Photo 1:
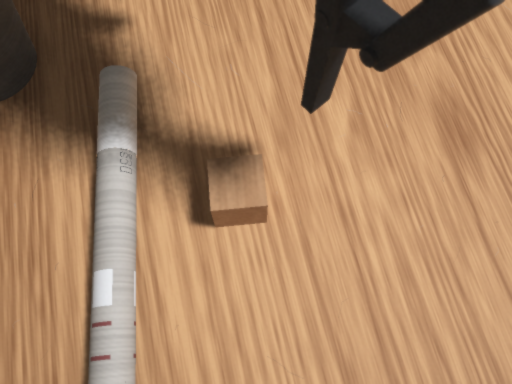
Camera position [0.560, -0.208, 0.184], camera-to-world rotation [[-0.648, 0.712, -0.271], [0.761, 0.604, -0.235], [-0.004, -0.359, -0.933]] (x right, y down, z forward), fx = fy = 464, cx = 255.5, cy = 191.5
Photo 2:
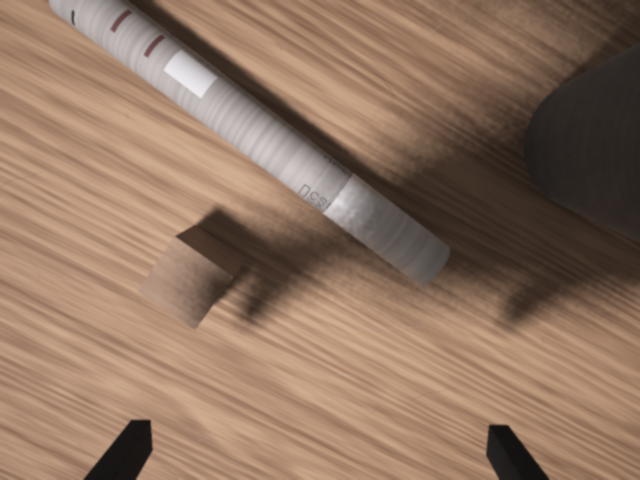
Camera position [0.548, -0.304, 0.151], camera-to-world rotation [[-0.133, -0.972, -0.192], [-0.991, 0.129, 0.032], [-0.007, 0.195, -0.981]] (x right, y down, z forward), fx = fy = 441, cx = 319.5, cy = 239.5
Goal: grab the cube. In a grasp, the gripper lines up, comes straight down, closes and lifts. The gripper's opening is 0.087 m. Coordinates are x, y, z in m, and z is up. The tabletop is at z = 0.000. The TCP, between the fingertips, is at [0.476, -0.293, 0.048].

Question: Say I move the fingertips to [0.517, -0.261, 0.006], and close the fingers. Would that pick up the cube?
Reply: Yes.

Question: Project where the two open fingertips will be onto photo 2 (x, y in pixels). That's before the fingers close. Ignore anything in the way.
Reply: [81, 258] and [337, 262]

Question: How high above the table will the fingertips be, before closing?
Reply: 0.006 m

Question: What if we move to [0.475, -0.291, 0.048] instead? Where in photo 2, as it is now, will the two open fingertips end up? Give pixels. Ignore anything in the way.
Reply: [143, 437] and [477, 442]
